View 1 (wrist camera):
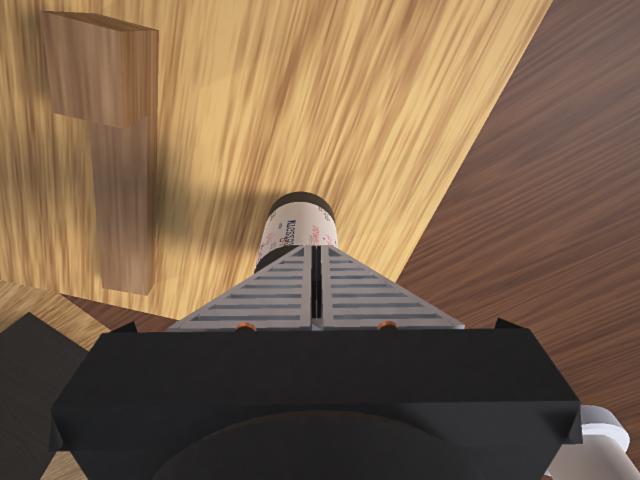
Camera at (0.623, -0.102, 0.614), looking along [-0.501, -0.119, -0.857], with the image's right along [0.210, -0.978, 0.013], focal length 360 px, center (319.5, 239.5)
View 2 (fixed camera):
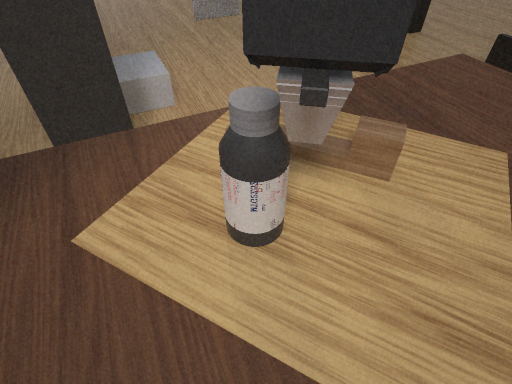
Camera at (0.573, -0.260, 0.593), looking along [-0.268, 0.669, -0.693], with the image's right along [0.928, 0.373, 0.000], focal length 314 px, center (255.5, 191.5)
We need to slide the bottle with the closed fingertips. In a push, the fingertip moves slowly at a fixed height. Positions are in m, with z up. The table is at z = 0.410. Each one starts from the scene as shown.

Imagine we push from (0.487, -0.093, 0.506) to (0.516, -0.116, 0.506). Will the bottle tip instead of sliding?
Yes

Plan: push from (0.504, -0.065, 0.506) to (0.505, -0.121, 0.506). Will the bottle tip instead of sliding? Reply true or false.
true
